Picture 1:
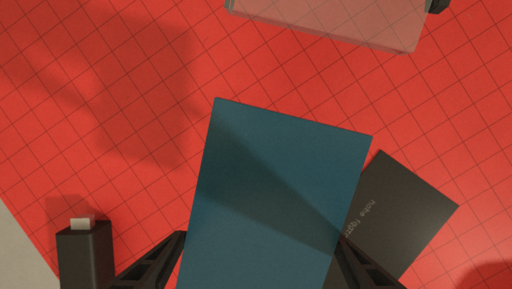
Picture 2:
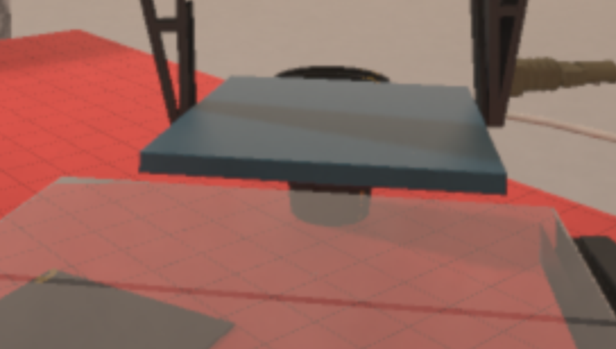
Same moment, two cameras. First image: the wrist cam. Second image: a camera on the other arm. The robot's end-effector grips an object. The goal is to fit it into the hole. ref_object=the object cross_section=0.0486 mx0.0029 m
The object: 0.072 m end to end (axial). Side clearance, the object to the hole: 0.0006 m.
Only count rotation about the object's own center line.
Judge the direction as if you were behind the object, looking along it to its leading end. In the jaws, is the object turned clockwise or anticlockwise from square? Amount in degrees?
anticlockwise, 4 deg
